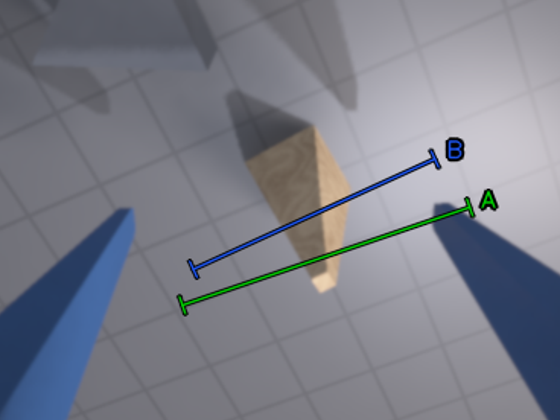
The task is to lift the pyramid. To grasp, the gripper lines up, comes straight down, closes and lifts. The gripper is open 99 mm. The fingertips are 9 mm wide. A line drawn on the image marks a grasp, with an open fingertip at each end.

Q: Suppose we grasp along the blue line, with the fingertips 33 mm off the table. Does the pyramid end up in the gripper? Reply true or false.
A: true
